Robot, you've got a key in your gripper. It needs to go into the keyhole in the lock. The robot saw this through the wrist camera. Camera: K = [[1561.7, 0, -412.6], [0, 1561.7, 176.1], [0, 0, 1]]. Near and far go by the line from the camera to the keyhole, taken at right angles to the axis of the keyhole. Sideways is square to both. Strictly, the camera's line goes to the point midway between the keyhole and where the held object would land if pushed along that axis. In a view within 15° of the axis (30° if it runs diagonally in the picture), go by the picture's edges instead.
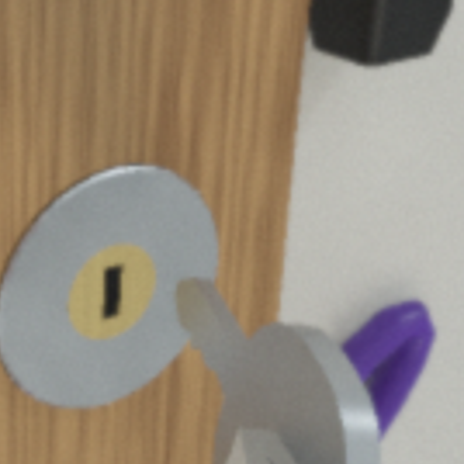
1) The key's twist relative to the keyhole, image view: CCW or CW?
CW
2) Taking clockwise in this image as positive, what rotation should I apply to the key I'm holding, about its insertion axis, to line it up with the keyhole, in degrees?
-9°
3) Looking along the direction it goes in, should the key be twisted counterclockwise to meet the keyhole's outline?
Yes.
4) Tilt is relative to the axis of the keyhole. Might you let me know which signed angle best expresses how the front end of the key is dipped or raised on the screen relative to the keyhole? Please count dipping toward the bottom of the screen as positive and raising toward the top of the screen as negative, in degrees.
-18°
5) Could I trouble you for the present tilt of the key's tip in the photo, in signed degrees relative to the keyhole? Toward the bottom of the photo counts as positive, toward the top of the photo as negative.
-18°
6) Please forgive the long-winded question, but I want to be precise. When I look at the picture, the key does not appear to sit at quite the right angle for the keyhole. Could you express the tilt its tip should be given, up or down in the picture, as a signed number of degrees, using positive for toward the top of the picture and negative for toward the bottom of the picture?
-18°
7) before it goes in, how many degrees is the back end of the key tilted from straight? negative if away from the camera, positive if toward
+14°
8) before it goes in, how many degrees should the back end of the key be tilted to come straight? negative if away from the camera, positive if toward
-14°
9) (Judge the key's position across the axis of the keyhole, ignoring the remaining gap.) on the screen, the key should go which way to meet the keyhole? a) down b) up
a
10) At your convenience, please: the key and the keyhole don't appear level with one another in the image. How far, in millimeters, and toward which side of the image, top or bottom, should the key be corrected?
Toward the bottom, 4.7 mm
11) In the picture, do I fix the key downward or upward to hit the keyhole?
Fix it downward in the picture.
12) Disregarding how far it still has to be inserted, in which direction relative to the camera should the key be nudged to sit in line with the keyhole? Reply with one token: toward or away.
away
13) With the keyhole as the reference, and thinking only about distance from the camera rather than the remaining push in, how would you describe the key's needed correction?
Further from the camera
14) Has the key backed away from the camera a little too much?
No
